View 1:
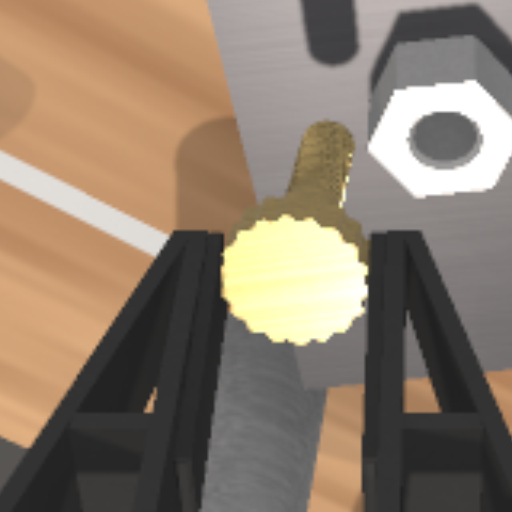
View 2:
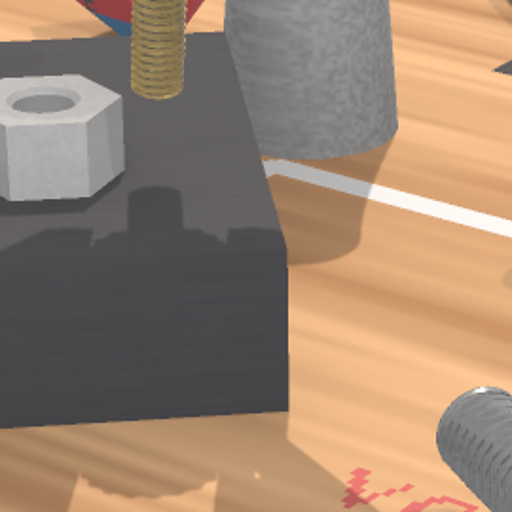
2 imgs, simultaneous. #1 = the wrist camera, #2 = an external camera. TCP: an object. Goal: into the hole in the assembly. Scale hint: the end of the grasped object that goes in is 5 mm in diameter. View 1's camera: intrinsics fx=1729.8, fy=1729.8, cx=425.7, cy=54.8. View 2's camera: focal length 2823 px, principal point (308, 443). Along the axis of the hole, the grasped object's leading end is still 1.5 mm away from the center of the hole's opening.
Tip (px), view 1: (328, 143)
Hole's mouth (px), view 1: (445, 140)
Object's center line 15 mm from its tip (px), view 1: (306, 230)
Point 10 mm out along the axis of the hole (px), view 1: (446, 211)
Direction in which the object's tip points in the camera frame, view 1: [0.07, -0.43, 0.90]
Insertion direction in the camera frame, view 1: [0.00, -0.57, 0.82]
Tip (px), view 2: (156, 87)
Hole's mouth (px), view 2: (43, 99)
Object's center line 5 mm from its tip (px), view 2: (158, 39)
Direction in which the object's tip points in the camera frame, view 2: [-0.06, 0.80, 0.60]
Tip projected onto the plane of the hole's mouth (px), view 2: (157, 103)
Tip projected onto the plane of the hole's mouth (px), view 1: (329, 132)

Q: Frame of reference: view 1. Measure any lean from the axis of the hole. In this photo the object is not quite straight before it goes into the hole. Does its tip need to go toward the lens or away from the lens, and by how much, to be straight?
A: Toward the lens, 9°

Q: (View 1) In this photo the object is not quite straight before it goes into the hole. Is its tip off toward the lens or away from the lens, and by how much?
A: Away from the lens, 9°

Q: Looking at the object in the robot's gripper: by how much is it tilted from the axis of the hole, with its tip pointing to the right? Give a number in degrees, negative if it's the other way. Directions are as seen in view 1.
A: 4

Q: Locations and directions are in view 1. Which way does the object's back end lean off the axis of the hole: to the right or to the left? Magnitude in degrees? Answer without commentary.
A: Left, 4 deg

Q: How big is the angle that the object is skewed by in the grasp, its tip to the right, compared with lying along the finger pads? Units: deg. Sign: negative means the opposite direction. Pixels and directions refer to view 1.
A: 4
